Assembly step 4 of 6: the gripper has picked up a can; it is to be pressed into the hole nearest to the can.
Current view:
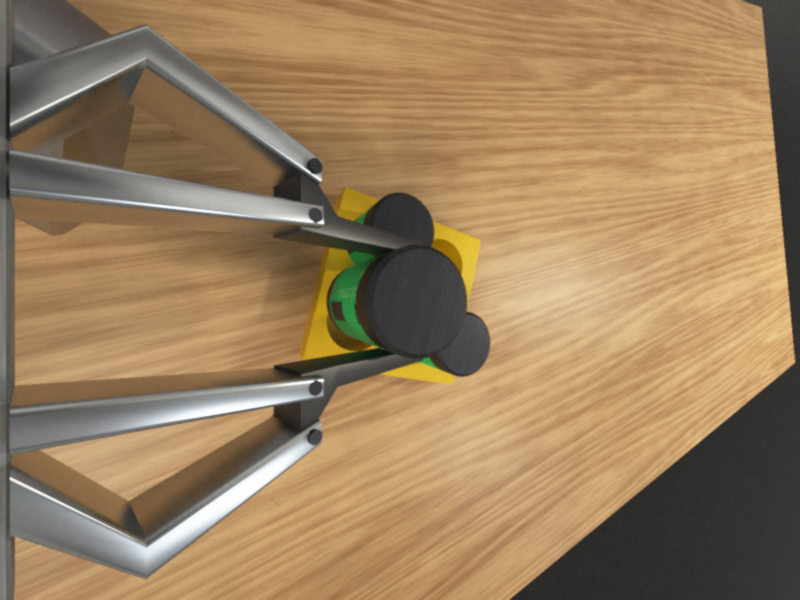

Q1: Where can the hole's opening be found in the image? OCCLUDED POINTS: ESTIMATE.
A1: (356, 321)
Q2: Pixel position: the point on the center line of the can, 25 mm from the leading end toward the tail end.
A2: (377, 301)
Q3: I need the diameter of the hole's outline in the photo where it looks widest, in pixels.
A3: 60
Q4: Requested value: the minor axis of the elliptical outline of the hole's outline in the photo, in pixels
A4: 57
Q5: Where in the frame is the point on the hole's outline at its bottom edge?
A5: (353, 351)
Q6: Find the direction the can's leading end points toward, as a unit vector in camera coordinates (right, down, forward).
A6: [-0.41, 0.00, 0.91]
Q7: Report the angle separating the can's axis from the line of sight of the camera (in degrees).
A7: 17.4
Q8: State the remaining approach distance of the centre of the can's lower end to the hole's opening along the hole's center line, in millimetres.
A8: Can't tell exactly from this far: about 38 to 61 mm. A closer look would help.
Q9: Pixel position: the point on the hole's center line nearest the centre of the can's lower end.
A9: (377, 325)
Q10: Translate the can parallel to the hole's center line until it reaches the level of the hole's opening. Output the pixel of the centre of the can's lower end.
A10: (343, 301)
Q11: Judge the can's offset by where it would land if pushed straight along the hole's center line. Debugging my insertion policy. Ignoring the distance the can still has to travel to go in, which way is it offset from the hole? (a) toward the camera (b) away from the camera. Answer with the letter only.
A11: a
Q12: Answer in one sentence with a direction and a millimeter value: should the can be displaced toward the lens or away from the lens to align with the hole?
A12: It should be displaced 11.2 mm away from the lens.
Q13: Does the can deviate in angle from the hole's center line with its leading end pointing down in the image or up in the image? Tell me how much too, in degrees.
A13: 0.0°
